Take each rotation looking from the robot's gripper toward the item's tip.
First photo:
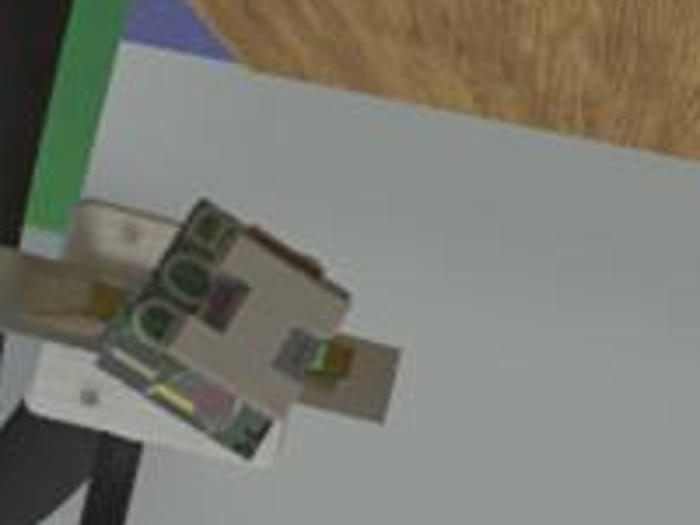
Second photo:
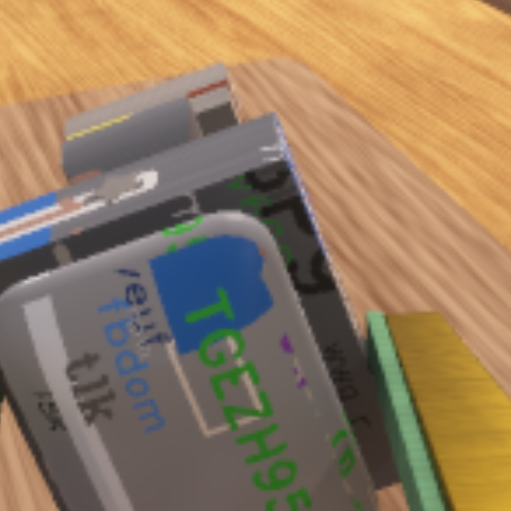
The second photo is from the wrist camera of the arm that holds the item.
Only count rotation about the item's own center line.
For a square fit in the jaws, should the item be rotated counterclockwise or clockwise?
clockwise
